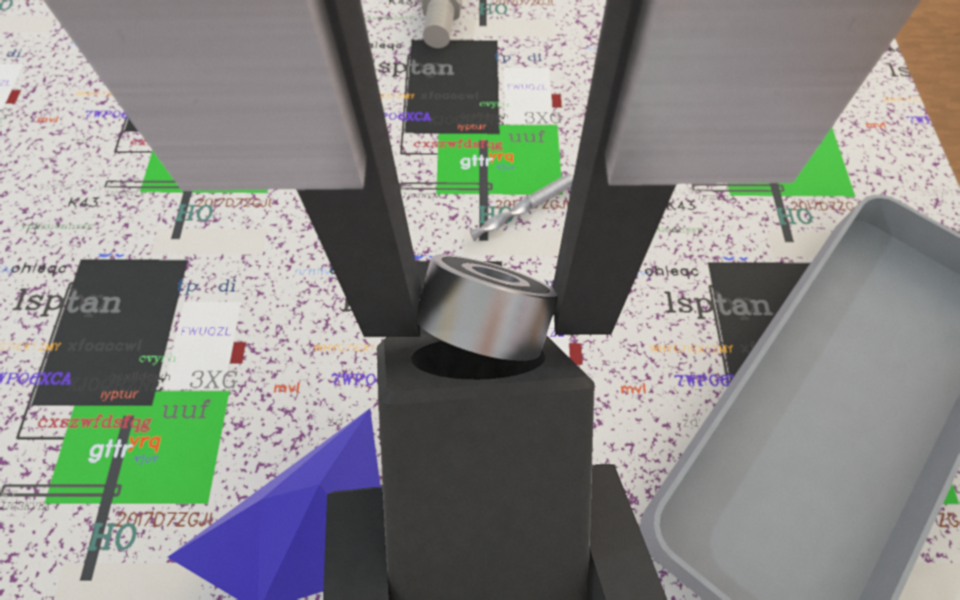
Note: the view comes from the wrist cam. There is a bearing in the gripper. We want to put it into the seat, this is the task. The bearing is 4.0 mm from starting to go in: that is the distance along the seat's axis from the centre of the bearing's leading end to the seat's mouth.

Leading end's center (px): (478, 333)
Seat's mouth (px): (478, 355)
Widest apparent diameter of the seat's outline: 134 px
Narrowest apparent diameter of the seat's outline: 43 px
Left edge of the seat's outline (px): (411, 356)
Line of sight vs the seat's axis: 72°
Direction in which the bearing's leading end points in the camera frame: [-0.28, 0.94, 0.20]
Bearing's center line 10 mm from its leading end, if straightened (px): (477, 284)
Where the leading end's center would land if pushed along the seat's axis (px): (478, 352)

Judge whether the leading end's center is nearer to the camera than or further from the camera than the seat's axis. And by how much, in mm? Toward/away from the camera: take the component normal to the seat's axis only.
Further, 2.0 mm

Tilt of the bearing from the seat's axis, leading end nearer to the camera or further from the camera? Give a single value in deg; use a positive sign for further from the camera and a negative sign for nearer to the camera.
-1

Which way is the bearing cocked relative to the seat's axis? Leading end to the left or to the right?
Left

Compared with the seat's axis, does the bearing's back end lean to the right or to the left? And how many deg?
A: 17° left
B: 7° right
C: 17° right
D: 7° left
C
